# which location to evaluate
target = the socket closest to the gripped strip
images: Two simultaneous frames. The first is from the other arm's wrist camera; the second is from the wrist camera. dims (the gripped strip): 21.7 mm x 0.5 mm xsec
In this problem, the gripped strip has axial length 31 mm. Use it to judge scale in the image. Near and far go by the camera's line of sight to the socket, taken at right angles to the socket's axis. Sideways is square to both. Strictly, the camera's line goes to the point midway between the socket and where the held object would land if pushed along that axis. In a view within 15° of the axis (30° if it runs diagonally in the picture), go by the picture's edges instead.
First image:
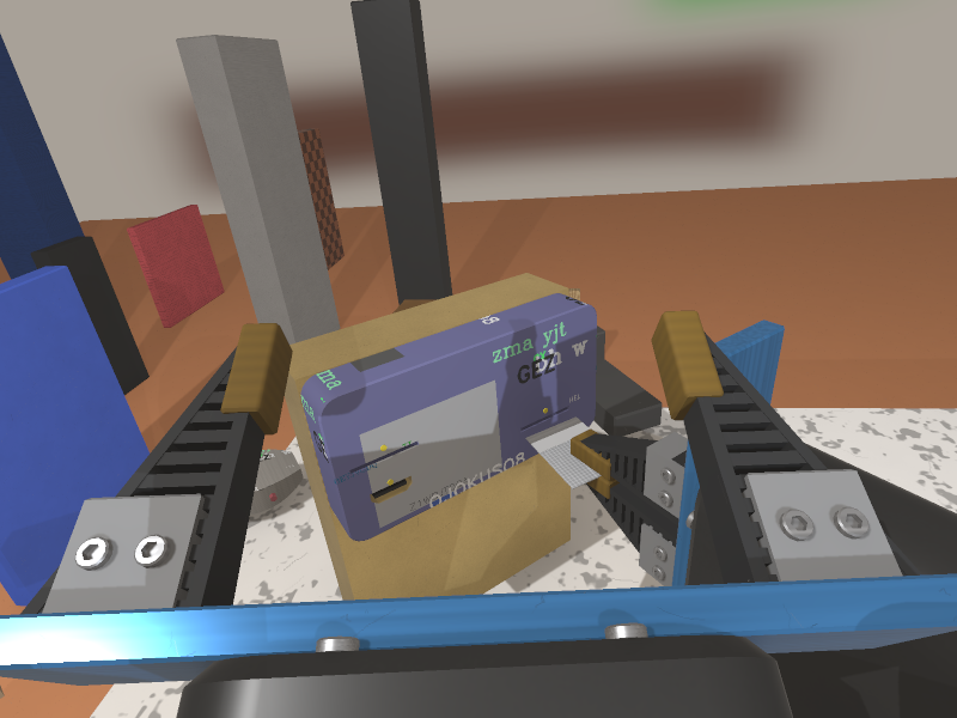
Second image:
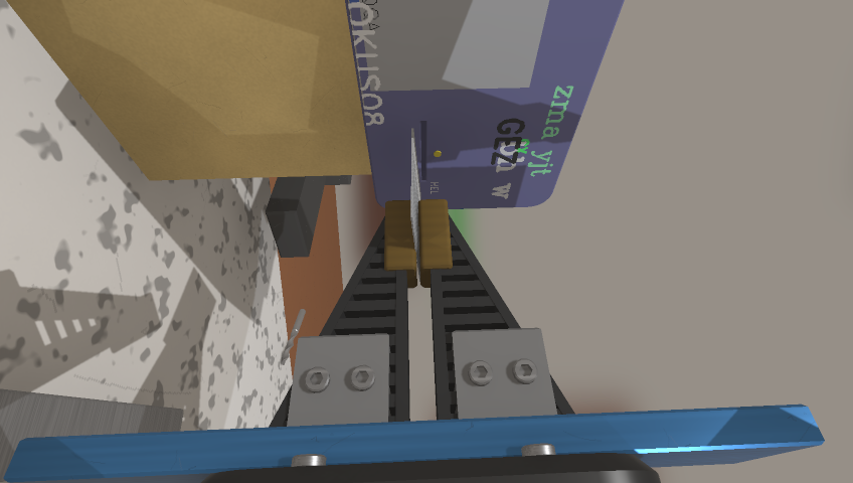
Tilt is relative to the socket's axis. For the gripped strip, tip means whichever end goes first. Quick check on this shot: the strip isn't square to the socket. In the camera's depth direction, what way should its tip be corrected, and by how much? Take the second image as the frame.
Toward the camera, 8.4°

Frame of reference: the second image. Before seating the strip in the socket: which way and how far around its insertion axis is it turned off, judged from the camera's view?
counterclockwise 3.9°

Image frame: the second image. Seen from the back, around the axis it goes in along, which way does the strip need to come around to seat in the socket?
Clockwise

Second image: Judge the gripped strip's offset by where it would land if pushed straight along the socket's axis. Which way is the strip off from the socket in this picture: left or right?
left

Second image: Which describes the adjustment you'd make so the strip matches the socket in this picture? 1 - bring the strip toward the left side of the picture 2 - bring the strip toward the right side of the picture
2

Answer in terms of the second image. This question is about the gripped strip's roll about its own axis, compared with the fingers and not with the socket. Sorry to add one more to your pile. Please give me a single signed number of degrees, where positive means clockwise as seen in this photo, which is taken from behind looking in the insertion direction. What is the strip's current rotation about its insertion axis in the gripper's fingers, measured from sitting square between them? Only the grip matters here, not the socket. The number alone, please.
-3.8

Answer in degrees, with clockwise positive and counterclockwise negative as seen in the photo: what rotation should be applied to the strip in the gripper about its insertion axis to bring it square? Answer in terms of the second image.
+3.8°

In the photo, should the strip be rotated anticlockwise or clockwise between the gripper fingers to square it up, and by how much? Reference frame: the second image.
It should be rotated 3.8° clockwise between the fingers.
